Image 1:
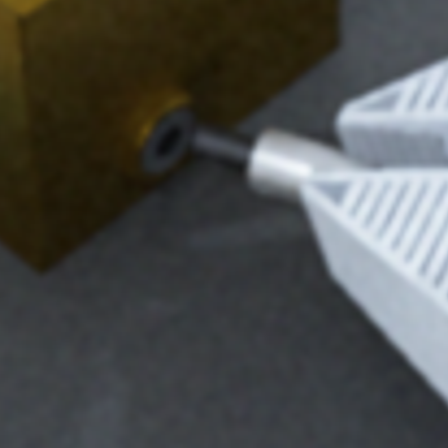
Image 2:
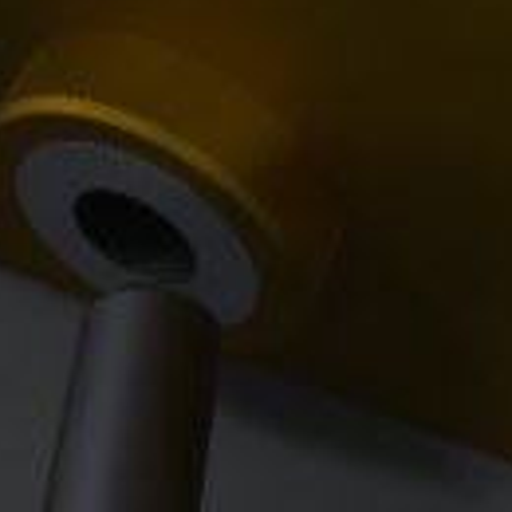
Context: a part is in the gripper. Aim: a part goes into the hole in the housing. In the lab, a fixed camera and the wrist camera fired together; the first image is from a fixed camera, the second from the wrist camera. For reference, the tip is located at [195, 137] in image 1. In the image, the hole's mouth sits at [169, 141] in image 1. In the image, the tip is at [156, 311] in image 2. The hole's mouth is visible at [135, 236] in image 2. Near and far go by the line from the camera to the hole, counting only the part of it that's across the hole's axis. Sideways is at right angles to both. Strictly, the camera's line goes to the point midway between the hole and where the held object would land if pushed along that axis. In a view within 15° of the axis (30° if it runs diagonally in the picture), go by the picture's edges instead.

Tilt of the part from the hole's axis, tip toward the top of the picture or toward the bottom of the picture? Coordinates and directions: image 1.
down

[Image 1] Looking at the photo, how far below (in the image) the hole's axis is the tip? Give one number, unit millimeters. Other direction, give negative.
-2.9

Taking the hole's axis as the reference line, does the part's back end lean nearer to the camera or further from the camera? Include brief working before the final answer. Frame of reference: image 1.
If it were straight, the part would be seen about 61° from end-on
It's seen about 72° from end-on
Its back end leans 72 - 61 = 11° further from the camera, so its tip points nearer to the camera
So: further

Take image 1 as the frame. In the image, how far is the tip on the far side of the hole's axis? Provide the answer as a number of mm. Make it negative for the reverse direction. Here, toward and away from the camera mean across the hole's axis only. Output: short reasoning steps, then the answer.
Image 1: tip at [195, 137], hole at [169, 141]
Image 2: tip at [156, 311], hole at [135, 236]
Let g be the gap along the axis, d the offset away from image 1's camera, and s the offset downward in image 1
s ≈ -2.9 mm
In image 1 it looks 2.8 mm out along the axis: 0.88 g + 0.48 d = 2.8
In image 2 it looks 2.1 mm across the axis (right is positive): 0.82 d - 0.57 s = 2.1
Solving: g = 2.9 mm, d = 0.5 mm
So: +0.5
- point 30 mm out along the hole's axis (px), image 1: [317, 248]
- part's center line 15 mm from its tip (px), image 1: [287, 167]
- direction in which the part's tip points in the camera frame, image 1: [-0.86, -0.22, 0.47]
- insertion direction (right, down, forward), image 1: [-0.64, -0.41, 0.65]
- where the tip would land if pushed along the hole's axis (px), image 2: [192, 242]
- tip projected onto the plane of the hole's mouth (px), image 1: [181, 127]

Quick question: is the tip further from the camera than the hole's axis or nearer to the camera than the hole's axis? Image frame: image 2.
nearer
